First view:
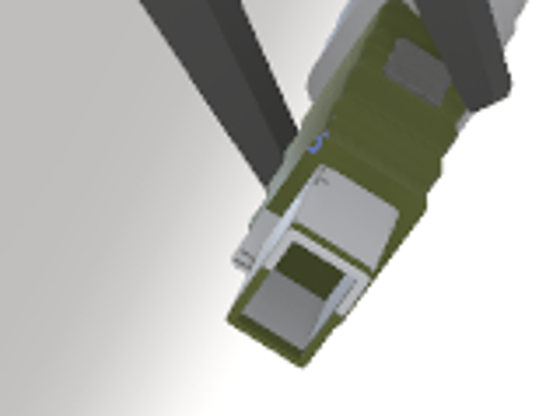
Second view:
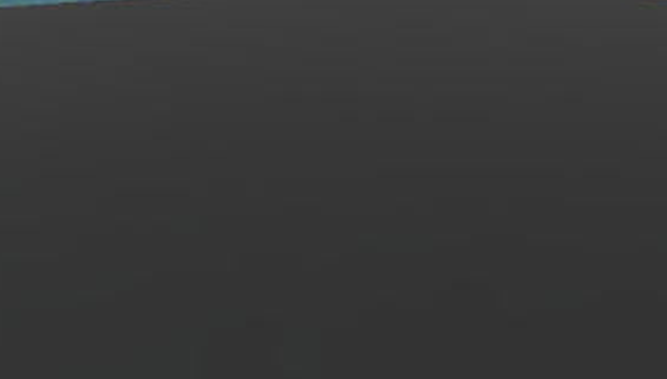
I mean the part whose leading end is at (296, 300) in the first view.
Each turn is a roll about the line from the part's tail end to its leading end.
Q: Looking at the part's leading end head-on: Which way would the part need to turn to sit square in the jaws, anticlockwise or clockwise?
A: Clockwise
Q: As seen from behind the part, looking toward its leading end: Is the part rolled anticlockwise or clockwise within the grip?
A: Clockwise
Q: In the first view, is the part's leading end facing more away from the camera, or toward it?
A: Toward
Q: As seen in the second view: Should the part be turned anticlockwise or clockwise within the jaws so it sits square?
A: Anticlockwise
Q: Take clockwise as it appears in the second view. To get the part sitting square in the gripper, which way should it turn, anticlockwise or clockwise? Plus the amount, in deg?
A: Anticlockwise, 26 degrees
